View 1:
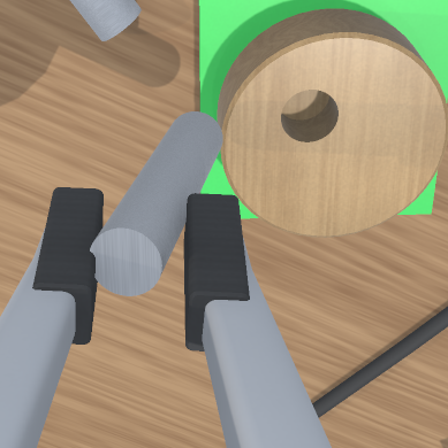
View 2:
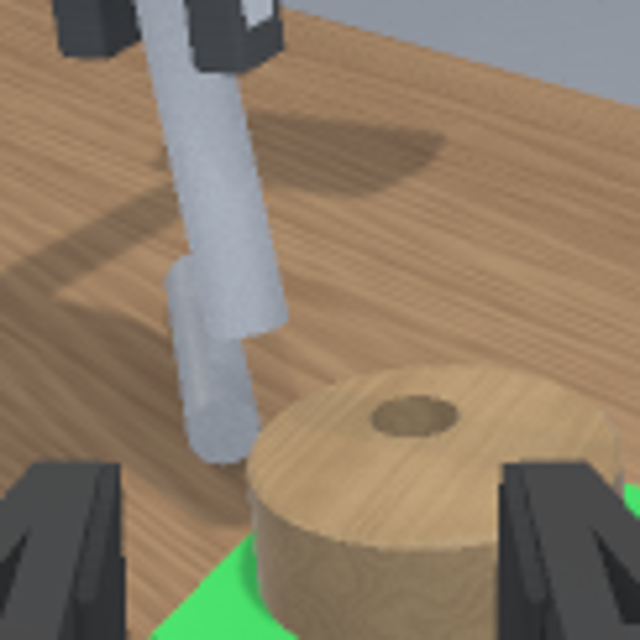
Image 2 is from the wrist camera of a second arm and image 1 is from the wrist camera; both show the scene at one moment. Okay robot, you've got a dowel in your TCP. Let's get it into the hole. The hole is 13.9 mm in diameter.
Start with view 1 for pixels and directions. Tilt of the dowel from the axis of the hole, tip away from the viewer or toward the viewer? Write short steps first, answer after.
Tip at (195, 137)
50 mm back along its center line: (149, 218)
If it were straight, that would be at (202, 244)
The difference has a component of 31.9 px toward the viewer
At about 4.57 px/mm, that's 31.9 / 4.57 = 7.0 mm
Its back end leans asin(7.0 / 50) = 8° that way, so its tip points away from the viewer
Final answer: Away

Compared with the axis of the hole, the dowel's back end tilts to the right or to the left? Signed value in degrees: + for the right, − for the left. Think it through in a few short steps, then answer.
Tip at (195, 137)
50 mm back along its center line: (149, 218)
If it were straight, that would be at (202, 244)
The difference has a component of 45.0 px to the left
At about 5.23 px/mm, that's 45.0 / 5.23 = 8.6 mm
Its back end leans asin(8.6 / 50) = 10° that way, so its tip points to the right
Final answer: -10
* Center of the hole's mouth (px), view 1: (309, 116)
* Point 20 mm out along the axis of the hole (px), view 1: (321, 150)
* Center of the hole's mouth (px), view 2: (414, 416)
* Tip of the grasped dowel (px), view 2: (248, 326)
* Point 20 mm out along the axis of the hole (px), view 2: (406, 298)
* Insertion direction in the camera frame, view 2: [0.08, 0.95, 0.30]
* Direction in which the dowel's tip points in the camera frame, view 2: [0.21, 0.97, 0.11]
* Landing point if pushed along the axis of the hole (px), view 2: (255, 390)
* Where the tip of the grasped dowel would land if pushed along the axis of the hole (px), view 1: (194, 119)

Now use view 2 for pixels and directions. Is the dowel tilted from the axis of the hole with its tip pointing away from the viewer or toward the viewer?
Toward

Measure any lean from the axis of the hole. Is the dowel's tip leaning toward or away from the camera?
It's leaning toward the camera.
